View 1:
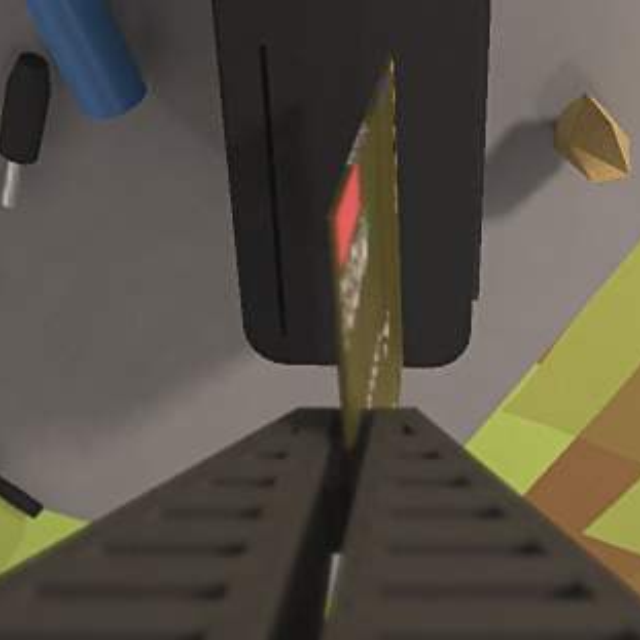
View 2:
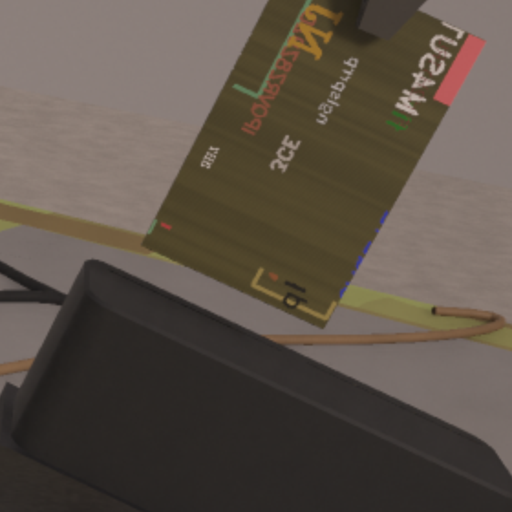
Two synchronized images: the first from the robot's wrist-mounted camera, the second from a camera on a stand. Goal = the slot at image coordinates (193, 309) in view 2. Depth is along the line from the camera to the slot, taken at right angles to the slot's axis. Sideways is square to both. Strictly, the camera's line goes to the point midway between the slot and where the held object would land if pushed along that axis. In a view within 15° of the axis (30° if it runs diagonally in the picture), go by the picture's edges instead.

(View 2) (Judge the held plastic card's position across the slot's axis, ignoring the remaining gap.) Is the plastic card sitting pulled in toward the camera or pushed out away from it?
Pulled in toward the camera, 23 mm.

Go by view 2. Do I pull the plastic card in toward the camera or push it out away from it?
Push it out away from the camera, 23 mm.

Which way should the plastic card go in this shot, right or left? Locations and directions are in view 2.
It should go left.

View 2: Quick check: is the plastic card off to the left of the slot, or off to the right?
It's off to the right.
